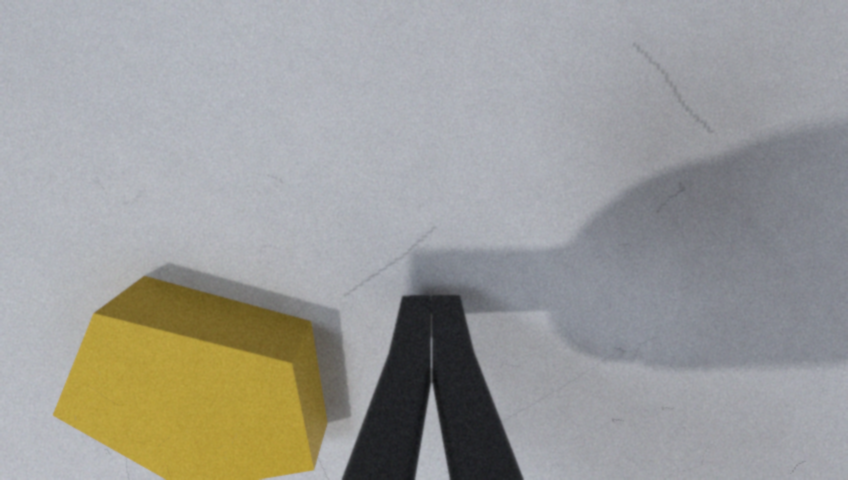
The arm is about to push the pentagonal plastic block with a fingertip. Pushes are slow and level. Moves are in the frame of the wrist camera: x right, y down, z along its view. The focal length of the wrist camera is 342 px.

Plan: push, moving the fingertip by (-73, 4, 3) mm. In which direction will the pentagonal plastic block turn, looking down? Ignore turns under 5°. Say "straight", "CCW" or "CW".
CCW

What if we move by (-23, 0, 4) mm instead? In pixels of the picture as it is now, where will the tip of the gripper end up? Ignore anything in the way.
(354, 309)
